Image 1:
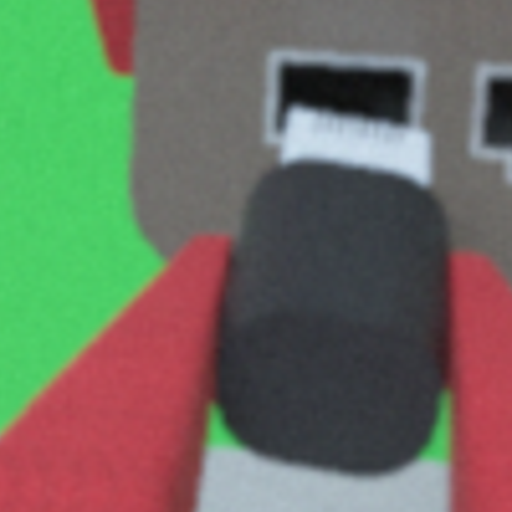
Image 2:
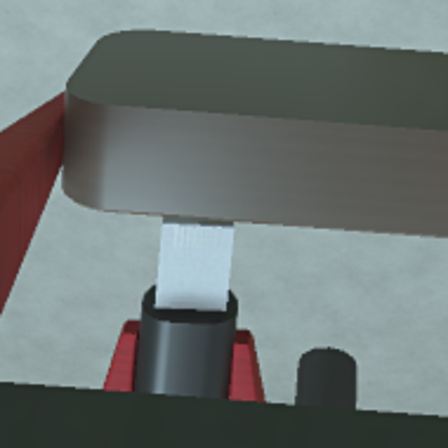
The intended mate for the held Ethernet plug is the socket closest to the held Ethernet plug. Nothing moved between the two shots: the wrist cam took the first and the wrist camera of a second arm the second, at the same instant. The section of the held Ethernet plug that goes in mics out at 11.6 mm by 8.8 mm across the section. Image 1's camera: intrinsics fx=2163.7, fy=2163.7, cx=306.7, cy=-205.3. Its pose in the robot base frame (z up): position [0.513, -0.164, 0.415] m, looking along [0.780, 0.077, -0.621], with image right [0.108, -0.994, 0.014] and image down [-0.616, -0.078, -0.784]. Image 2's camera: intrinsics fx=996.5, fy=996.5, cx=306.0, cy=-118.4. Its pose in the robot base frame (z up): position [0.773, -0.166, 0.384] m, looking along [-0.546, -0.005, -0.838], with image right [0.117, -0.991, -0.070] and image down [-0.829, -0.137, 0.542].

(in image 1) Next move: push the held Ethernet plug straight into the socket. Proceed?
Not yet. Roll the held Ethernet plug 6 deg counterclockwise, as seen from its rear end. Move the held Ethernet plug 0.9 mm left and 1.3 mm toward the camera. Then slide it straight in.
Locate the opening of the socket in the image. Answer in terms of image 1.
[344, 101]
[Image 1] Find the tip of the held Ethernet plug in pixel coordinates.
[353, 156]
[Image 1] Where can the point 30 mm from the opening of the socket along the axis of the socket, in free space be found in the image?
[338, 248]
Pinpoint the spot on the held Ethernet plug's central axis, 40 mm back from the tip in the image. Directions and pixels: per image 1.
[328, 389]
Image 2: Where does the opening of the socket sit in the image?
[195, 164]
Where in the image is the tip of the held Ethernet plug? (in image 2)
[198, 214]
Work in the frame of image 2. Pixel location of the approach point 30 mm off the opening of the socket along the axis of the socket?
[184, 336]
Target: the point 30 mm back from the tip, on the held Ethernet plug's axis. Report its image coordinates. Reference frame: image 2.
[182, 382]
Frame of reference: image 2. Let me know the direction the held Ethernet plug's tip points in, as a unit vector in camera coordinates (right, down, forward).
[0.10, -0.99, -0.14]
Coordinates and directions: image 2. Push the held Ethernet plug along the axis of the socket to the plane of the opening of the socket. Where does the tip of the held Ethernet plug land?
[202, 161]
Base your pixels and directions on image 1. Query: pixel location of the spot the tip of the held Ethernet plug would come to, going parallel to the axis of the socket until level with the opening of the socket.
[354, 116]
